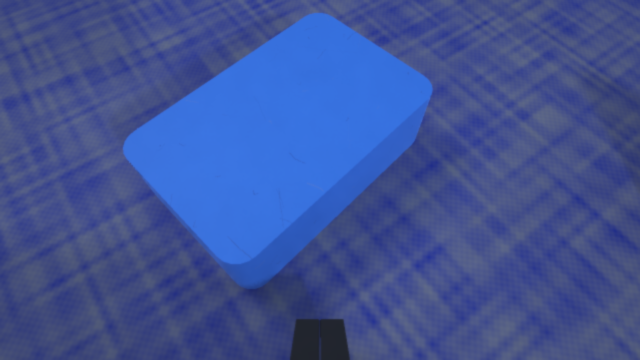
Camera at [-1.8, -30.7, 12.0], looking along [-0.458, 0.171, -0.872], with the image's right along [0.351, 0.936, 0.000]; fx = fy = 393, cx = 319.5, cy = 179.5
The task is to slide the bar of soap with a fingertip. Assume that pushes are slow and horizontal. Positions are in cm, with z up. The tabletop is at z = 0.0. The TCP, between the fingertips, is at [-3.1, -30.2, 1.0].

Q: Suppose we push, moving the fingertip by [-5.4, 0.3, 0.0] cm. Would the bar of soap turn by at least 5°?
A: Yes.

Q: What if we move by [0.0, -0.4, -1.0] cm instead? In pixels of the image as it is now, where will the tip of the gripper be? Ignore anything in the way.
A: [307, 349]
